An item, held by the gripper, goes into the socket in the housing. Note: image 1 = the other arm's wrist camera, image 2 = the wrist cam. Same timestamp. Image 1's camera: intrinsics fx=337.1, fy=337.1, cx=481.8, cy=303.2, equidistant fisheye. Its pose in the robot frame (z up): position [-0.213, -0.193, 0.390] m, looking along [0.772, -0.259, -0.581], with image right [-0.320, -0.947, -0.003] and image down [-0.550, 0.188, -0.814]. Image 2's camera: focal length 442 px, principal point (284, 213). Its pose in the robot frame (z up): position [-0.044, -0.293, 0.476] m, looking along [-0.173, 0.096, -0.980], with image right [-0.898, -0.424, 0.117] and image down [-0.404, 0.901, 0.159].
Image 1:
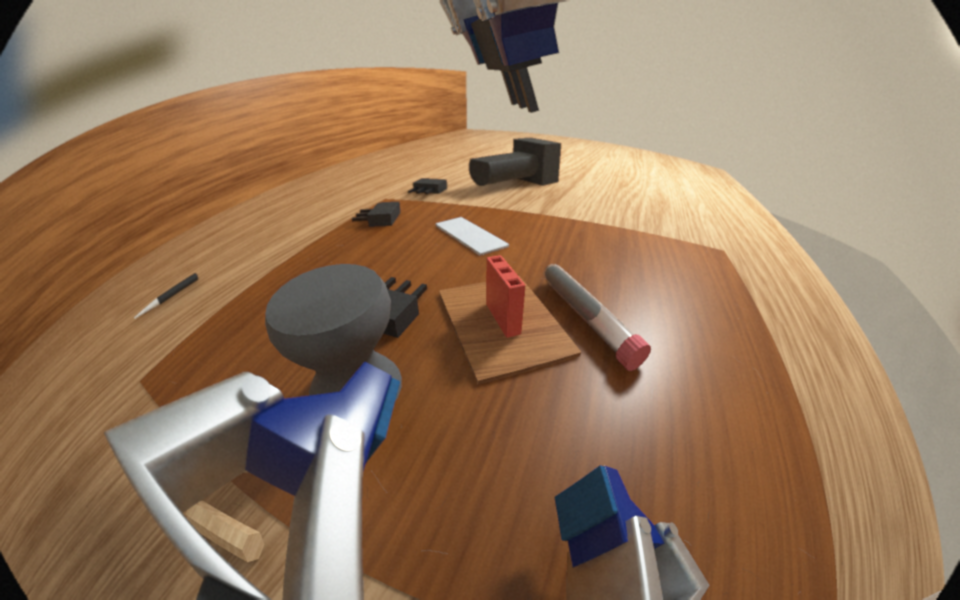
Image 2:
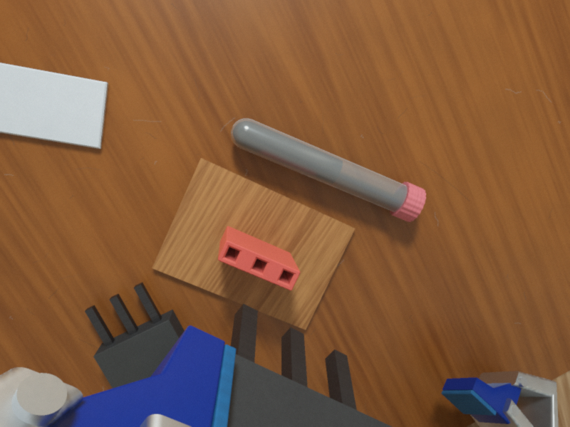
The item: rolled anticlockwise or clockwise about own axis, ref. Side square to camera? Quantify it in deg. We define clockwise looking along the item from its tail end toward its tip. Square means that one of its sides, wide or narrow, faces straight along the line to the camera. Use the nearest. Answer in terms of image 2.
36° clockwise
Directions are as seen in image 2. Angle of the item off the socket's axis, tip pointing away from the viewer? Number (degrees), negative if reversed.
-17
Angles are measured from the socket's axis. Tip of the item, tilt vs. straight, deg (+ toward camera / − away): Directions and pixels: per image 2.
17°
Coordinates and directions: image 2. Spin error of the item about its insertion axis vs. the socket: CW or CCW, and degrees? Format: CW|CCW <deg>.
CW 7
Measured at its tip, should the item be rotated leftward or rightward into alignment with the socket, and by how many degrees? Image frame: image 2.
Leftward, 10°
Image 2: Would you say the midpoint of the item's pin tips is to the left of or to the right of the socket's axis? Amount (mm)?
4.0 mm right
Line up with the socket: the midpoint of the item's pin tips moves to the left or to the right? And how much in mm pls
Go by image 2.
4.0 mm left
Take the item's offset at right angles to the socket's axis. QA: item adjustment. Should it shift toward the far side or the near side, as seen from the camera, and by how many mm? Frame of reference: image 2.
Far side, 6.3 mm
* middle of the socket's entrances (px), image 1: (504, 270)
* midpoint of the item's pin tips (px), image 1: (524, 107)
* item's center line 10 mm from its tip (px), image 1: (518, 86)
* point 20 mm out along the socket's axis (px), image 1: (506, 234)
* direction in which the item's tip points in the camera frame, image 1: [0.30, 0.68, 0.67]
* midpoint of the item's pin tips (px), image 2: (292, 335)
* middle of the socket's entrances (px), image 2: (259, 266)
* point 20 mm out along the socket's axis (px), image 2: (263, 281)
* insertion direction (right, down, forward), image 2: [-0.12, -0.16, 0.98]
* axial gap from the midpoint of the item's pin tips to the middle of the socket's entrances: 80.5 mm
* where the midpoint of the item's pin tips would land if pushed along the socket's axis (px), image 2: (265, 249)
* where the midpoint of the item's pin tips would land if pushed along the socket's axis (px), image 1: (517, 267)
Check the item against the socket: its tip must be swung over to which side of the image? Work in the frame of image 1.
Left
